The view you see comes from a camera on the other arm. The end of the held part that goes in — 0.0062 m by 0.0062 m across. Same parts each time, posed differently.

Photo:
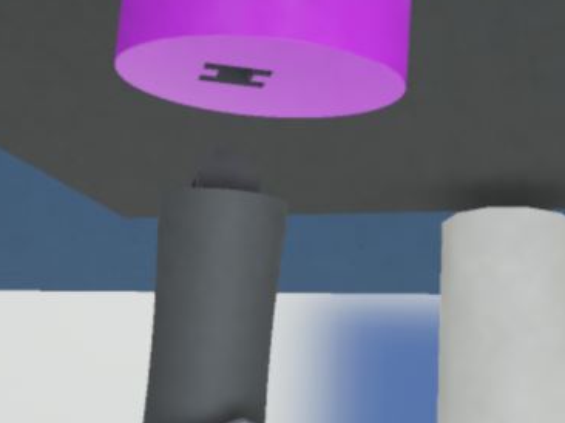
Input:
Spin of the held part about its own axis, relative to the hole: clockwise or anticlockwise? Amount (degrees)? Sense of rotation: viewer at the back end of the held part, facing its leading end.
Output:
0°

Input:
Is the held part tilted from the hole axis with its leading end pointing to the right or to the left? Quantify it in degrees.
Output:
0°

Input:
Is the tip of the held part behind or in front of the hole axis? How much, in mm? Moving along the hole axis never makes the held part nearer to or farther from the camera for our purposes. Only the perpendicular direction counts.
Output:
0 mm

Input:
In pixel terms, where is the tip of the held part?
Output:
(228, 151)

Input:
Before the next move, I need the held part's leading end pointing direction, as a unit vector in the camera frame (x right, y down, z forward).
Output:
[0.08, -0.98, 0.17]

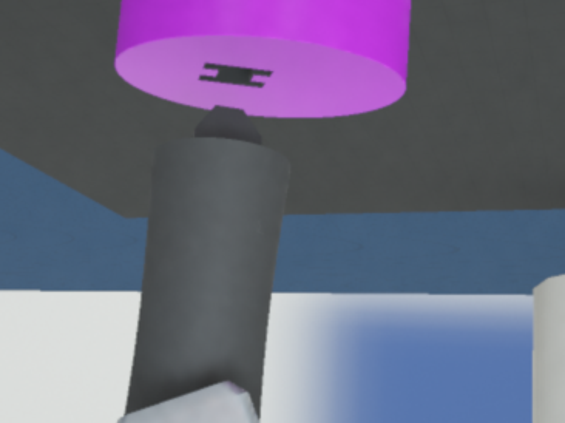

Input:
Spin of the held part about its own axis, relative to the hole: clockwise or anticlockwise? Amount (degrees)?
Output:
1° clockwise

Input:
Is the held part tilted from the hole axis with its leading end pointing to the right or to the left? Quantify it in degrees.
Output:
1° right

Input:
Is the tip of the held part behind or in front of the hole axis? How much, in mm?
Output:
6 mm in front

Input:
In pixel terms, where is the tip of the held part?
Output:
(227, 111)

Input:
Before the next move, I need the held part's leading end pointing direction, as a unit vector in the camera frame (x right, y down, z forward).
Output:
[0.10, -0.96, 0.25]

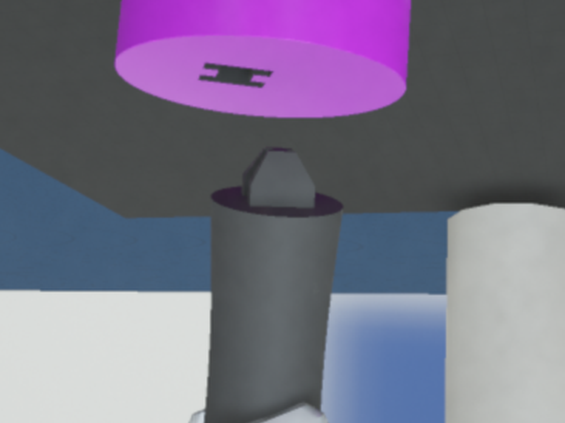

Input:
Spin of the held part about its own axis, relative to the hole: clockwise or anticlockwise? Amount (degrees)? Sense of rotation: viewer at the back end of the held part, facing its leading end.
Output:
0°

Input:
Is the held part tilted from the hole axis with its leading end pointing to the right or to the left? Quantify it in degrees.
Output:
1° left

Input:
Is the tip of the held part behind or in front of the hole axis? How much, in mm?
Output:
4 mm in front

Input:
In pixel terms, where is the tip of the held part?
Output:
(280, 149)

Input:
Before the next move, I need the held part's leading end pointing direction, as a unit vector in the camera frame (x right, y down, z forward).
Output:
[0.06, -0.98, -0.17]

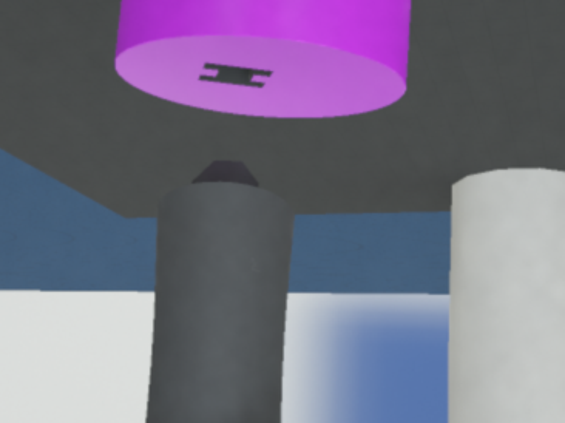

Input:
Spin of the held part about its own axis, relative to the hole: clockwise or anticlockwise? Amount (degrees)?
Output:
12° anticlockwise

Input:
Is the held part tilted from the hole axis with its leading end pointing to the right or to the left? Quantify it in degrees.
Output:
1° left

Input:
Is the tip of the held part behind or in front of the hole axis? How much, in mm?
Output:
4 mm in front

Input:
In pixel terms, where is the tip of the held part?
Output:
(228, 166)

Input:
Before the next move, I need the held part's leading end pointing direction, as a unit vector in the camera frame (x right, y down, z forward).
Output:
[0.04, -0.91, 0.41]

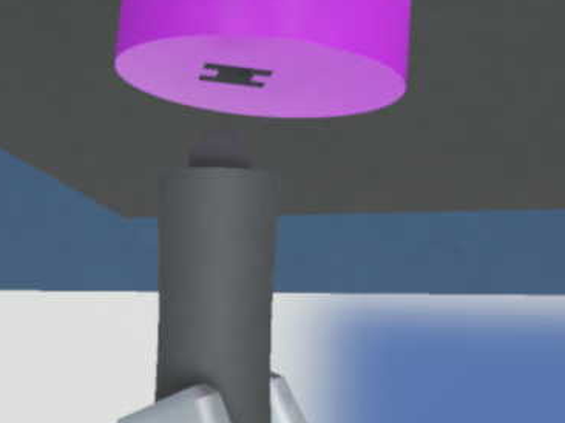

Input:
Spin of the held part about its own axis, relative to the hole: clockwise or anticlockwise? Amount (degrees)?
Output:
6° anticlockwise

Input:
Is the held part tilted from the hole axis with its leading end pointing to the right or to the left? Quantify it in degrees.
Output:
3° left

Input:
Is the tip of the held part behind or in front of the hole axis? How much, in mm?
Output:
3 mm behind

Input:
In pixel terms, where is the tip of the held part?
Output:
(220, 129)

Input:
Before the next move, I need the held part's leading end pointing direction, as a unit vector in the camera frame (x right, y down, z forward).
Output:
[0.02, -0.99, 0.11]

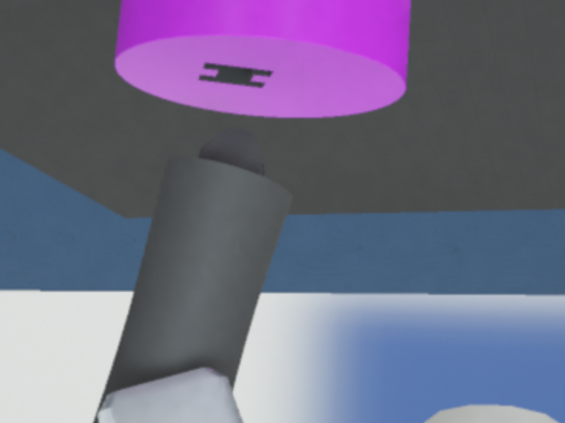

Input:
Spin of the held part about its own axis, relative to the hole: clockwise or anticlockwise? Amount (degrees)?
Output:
12° anticlockwise

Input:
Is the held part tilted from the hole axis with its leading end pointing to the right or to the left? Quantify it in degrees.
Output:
11° right

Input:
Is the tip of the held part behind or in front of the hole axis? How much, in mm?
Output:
1 mm in front

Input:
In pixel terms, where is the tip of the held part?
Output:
(242, 133)

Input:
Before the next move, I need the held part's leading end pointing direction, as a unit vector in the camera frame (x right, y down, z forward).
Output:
[0.26, -0.95, 0.19]

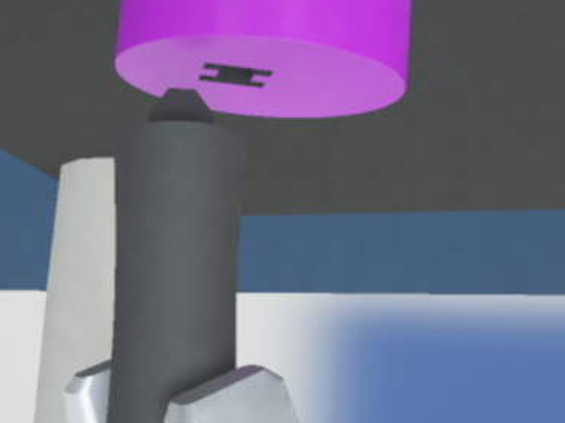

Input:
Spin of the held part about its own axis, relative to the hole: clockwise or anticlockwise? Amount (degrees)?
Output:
2° anticlockwise

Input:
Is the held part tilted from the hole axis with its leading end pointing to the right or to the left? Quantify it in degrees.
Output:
4° left

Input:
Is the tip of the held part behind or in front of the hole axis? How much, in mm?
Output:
2 mm in front

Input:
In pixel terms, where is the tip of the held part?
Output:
(181, 92)

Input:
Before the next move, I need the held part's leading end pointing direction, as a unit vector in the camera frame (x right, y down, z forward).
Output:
[0.01, -0.98, 0.20]

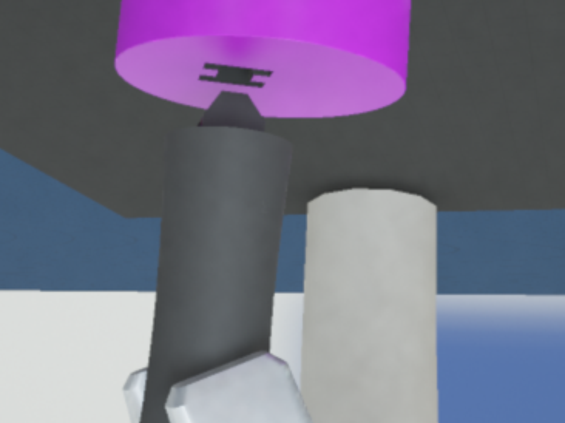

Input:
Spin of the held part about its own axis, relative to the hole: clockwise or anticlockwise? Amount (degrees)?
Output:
0°

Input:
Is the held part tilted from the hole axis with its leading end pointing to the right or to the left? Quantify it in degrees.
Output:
0°

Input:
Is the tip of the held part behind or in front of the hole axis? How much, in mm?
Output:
0 mm

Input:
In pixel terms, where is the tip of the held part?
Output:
(232, 94)

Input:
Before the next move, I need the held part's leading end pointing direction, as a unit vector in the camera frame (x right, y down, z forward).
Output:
[0.08, -0.98, 0.16]
